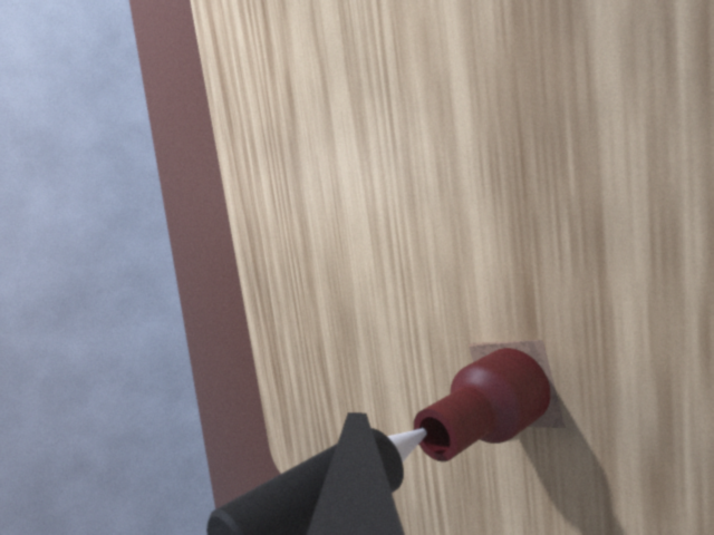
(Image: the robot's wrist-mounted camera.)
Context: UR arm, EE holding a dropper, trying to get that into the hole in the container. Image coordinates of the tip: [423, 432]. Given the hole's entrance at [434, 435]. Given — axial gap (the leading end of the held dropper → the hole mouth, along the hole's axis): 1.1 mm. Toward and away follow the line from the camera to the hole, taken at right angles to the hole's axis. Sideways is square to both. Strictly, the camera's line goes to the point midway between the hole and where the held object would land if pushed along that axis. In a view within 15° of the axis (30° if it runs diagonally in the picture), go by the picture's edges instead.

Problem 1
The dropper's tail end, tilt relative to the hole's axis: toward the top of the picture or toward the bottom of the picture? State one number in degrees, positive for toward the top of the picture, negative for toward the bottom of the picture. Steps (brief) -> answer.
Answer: Tip at [423, 432]
50 mm back along its center line: [280, 519]
If it were straight, that would be at [280, 519]
The difference has a component of 0.4 px toward the bottom of the picture
At about 4.79 px/mm, that's 0.4 / 4.79 = 0.1 mm
Its tail end leans asin(0.1 / 50) = 0° that way
=> 0
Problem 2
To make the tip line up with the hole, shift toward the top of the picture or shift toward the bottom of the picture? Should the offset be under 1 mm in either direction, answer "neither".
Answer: down
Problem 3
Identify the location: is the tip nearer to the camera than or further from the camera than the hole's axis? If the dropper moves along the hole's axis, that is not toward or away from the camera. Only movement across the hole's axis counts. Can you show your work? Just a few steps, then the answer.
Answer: Tip at [423, 432], hole at [434, 435]
Gap along the axis ≈ 1.1 mm
Pushed straight in, it lands at [425, 430]
Its miss has a component of 5.1 px further from the camera
Scale that way ≈ 2.46 px/mm
Offset = 5.1 / 2.46 = 2.1 mm
=> further
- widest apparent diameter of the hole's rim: 40 px
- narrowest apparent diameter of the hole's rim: 27 px
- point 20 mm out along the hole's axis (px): [386, 465]
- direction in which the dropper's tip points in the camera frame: [0.70, -0.19, 0.69]
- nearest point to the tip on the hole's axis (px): [432, 436]
